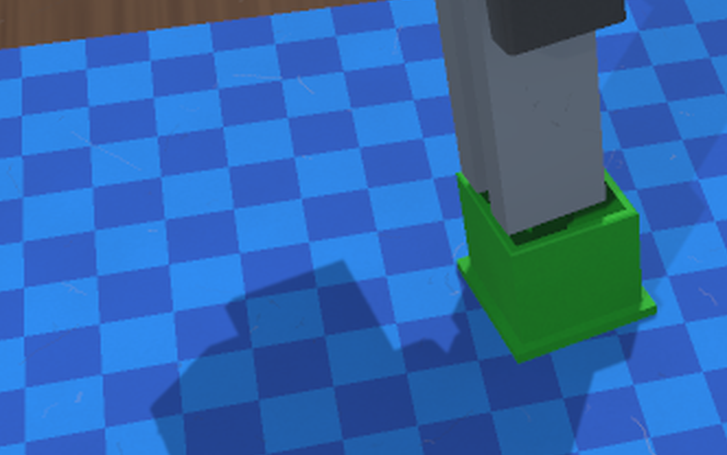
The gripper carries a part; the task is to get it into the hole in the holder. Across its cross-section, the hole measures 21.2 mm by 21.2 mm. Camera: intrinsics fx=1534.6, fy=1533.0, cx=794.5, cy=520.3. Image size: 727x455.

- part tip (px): (533, 190)
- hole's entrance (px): (546, 191)
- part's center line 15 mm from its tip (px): (526, 122)
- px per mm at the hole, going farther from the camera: 3.7
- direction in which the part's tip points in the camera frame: [-0.05, 0.61, 0.79]
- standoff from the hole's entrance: 1 mm
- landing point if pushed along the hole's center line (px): (534, 196)

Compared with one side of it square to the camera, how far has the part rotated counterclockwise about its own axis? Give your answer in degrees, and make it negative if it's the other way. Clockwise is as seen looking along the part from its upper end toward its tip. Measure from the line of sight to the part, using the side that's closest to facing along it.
+22

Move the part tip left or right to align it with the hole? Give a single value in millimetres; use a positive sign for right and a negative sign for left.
+2

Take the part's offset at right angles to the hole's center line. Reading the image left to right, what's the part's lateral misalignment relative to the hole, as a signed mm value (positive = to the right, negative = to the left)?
-2 mm

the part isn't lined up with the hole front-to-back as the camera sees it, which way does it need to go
back, away from the camera
